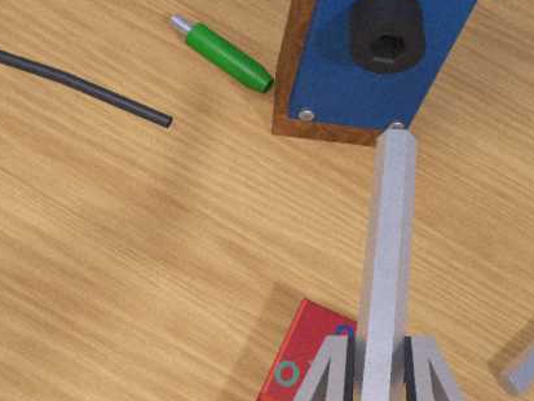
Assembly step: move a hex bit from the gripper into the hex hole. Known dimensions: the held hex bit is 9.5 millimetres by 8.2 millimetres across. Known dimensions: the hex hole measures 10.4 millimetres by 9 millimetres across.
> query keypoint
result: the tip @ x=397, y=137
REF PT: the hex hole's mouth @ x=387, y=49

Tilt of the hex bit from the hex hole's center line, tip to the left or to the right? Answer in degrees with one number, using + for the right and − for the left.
7

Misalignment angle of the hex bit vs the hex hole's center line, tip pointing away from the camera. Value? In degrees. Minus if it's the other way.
2

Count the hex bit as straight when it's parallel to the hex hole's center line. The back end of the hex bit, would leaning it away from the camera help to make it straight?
Yes

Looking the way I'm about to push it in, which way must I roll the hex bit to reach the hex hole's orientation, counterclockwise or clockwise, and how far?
Clockwise, 16°.

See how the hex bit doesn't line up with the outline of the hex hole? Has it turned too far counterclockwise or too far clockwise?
counterclockwise

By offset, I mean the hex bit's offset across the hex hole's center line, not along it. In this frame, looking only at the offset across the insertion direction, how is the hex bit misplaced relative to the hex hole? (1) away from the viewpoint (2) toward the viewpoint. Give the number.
2

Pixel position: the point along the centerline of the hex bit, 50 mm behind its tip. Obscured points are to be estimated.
x=379, y=353

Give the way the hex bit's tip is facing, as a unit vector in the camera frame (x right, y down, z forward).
[0.09, -0.78, 0.62]

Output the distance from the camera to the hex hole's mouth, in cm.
17.1 cm

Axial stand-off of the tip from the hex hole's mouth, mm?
30 mm

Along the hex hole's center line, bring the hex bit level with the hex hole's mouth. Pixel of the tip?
x=390, y=42

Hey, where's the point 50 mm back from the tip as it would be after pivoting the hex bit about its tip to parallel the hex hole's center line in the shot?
x=413, y=356
